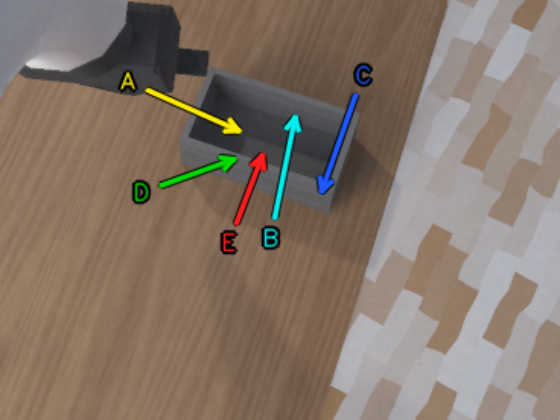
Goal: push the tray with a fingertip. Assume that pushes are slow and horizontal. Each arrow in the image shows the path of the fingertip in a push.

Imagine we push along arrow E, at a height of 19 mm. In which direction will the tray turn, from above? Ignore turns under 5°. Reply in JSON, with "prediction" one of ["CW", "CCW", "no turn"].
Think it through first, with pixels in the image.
The push goes from [236, 223] to [262, 155].
In the image, it goes mostly up.
The center of mass is at [269, 141].
The push's line passes through the center of mass.
Pushing up, through the center of mass, slides it with almost no turn.
Answer: {"prediction": "no turn"}
